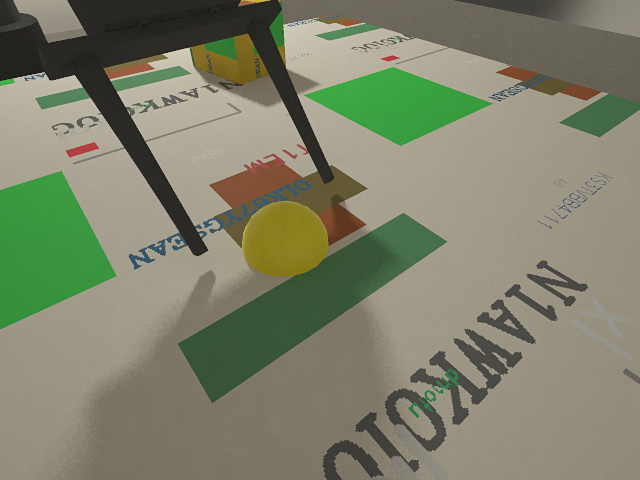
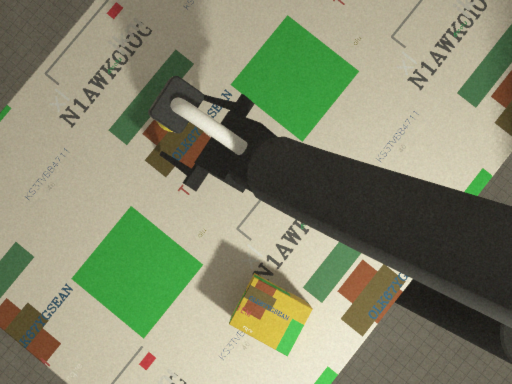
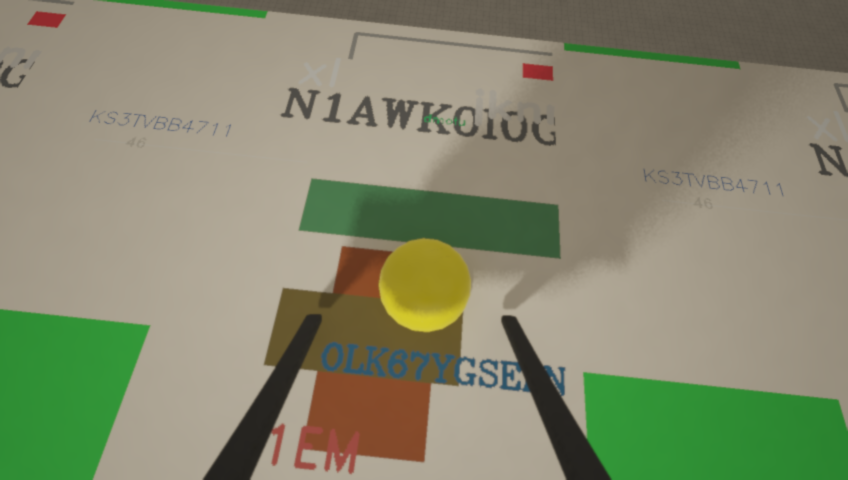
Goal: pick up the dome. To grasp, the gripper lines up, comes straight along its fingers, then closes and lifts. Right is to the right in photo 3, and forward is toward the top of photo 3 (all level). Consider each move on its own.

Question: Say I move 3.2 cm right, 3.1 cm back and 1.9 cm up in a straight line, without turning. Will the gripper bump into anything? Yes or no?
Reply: No

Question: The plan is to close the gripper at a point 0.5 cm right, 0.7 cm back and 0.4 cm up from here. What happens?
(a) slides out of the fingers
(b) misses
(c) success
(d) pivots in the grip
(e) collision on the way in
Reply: b

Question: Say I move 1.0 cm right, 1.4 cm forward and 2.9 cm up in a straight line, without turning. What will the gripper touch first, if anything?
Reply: Nothing
